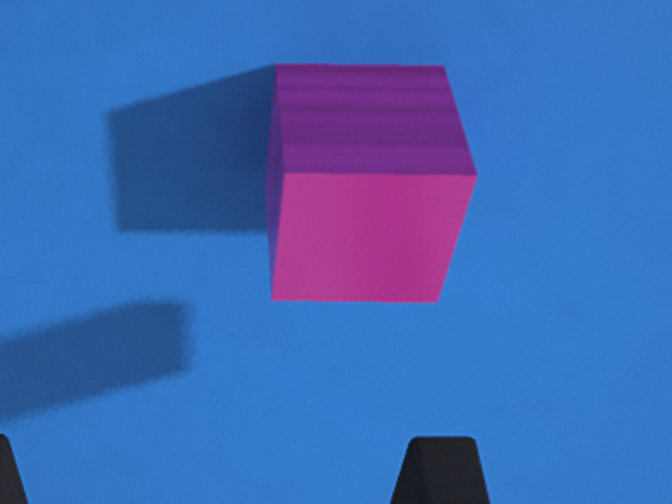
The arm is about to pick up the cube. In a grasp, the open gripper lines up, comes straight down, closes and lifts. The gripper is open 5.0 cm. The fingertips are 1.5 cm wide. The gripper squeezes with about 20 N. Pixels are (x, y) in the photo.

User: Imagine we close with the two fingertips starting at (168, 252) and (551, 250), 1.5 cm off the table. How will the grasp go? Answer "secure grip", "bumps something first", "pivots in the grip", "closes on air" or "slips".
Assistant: secure grip
